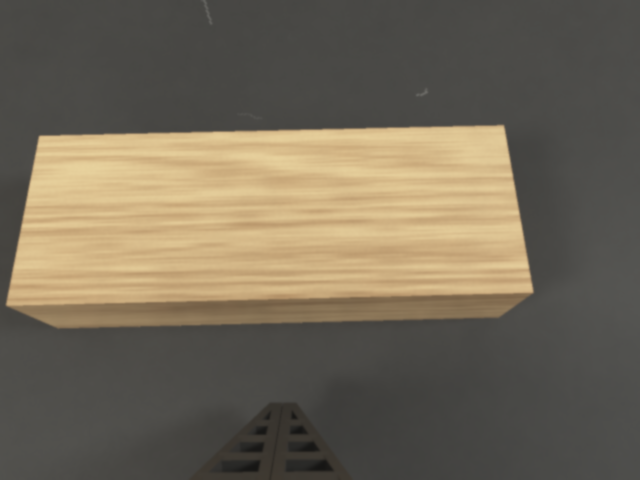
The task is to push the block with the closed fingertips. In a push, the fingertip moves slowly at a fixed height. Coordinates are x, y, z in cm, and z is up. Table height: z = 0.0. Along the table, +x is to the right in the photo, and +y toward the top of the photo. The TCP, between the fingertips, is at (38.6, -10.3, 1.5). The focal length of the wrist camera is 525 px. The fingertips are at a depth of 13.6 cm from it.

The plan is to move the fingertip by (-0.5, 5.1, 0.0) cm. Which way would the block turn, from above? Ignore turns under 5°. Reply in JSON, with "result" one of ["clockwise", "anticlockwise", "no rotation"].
{"result": "no rotation"}
